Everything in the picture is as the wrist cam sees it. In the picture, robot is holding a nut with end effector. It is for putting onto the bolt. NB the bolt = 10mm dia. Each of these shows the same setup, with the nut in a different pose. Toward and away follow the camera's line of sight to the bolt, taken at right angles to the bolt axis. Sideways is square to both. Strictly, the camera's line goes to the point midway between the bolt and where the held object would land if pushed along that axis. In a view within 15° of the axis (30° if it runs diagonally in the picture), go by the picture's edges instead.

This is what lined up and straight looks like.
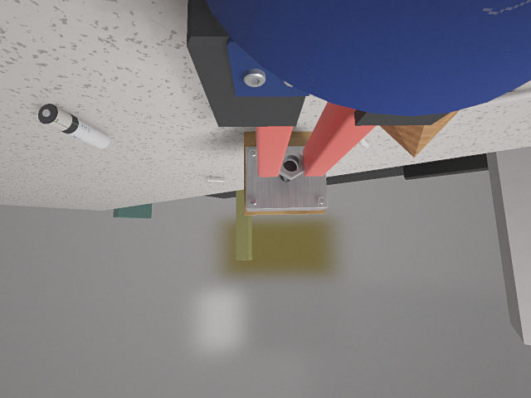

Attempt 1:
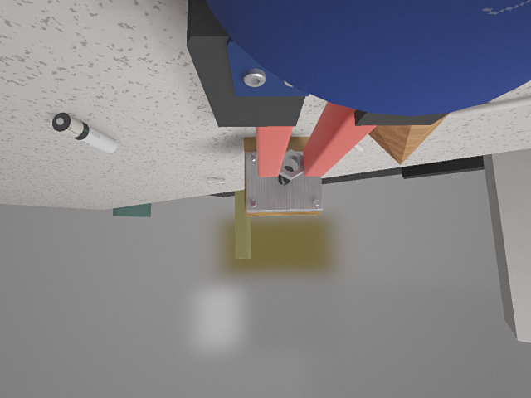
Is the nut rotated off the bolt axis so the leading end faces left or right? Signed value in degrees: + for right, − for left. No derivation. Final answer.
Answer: 0
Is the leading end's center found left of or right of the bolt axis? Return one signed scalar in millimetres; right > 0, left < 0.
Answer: +0.3
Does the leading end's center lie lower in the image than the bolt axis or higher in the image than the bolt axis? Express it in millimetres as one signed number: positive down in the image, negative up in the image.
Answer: -0.3
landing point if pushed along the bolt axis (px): (287, 171)
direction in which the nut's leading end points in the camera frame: [-0.03, 0.13, 0.99]
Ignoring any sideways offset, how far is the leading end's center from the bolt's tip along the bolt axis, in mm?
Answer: Hard to tell from nearly end-on: about 10 to 29 mm. A side view would settle it.

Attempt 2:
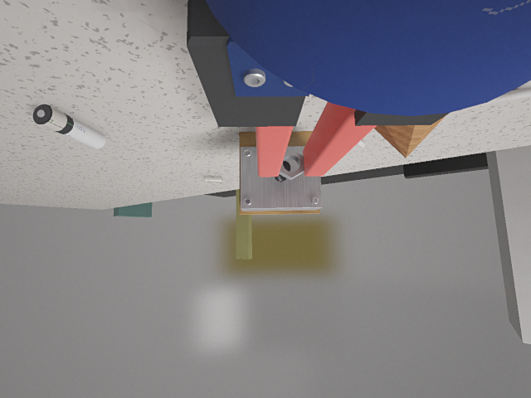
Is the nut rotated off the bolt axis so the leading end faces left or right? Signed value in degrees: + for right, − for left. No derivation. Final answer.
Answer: 0
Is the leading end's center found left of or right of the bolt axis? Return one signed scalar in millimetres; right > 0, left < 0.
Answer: +3.9
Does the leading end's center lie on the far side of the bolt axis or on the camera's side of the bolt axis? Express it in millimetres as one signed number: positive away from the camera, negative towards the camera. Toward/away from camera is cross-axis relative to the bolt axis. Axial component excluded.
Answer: +1.5
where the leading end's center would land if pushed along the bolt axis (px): (289, 167)
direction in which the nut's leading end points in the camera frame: [-0.01, 0.12, 0.99]
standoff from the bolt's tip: 1.7 mm

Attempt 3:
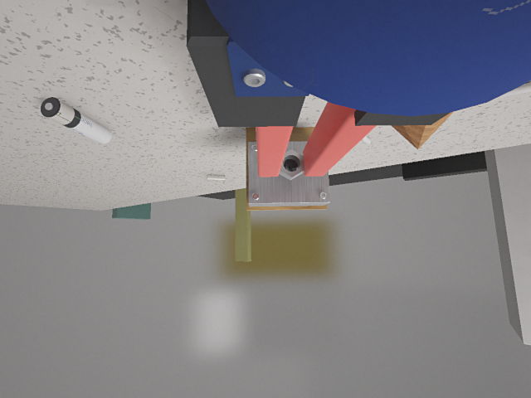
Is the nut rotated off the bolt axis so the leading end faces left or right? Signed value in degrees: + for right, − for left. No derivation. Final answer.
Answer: 0
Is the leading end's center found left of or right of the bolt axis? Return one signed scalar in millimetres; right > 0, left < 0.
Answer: -0.1
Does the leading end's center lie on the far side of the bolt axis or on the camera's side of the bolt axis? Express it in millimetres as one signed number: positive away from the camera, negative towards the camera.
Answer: -4.6
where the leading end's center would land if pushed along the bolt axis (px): (289, 167)
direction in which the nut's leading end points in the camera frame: [-0.03, 0.15, 0.99]
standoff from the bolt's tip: 0.5 mm

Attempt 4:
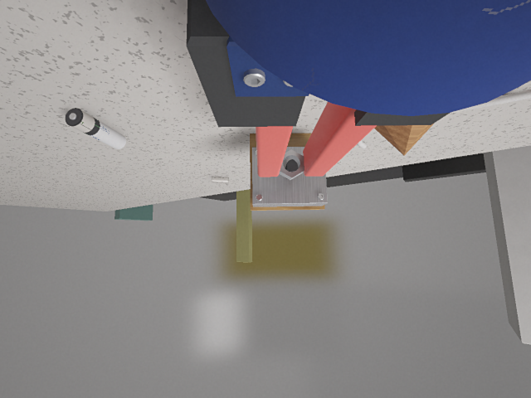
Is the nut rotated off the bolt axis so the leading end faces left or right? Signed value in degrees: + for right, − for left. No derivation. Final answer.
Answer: -2
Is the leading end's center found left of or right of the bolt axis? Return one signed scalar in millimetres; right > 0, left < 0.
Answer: -1.8
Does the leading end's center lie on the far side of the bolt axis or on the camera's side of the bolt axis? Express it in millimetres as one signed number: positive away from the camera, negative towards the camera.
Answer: -7.2
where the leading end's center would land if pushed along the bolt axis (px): (287, 173)
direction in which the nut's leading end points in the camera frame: [-0.04, 0.10, 0.99]
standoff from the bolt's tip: 17.5 mm

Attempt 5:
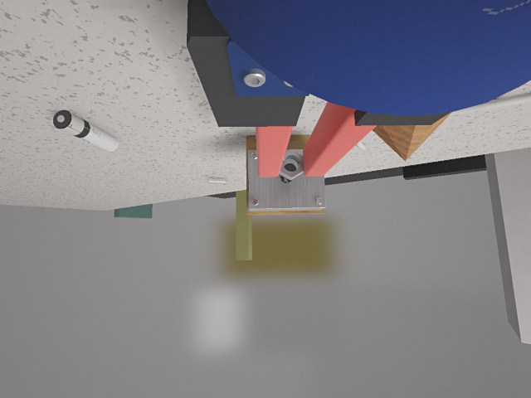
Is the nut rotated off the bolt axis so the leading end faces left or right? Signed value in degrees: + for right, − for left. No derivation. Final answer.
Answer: 0
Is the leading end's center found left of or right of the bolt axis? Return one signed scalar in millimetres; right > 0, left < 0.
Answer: -0.8
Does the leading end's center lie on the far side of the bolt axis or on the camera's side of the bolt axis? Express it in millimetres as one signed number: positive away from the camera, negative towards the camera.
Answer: -1.5
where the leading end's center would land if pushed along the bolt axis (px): (288, 171)
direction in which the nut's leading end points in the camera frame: [-0.02, 0.14, 0.99]
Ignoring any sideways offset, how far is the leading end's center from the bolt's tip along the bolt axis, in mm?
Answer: Hard to tell at this size: about 7 to 27 mm. A closer look would help.

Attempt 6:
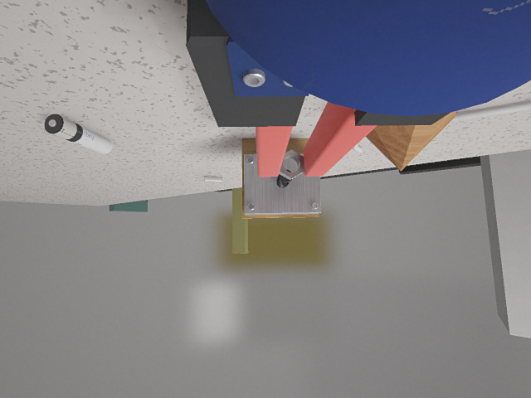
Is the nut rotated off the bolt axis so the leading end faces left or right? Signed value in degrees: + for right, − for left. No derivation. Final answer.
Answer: -2
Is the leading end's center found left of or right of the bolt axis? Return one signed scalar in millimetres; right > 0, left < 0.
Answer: +1.1
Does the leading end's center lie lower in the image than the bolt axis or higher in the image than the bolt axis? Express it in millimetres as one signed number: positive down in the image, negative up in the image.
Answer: -4.2
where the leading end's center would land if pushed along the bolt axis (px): (287, 170)
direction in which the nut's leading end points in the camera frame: [-0.07, 0.05, 1.00]
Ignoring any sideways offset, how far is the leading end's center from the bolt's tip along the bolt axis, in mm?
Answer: Hard to tell from nearly end-on: about 7 to 27 mm. A side view would settle it.

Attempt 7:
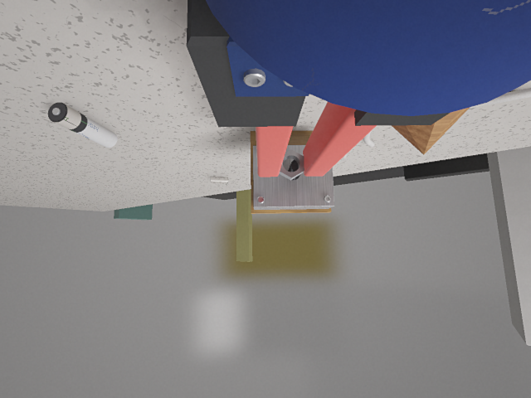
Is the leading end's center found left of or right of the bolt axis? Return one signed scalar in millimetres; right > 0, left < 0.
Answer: -4.4
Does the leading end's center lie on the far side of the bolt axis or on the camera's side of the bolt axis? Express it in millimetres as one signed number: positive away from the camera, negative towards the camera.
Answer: -3.6
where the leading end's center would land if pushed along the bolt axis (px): (289, 167)
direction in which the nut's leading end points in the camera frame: [-0.01, 0.09, 1.00]
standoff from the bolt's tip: 1.5 mm
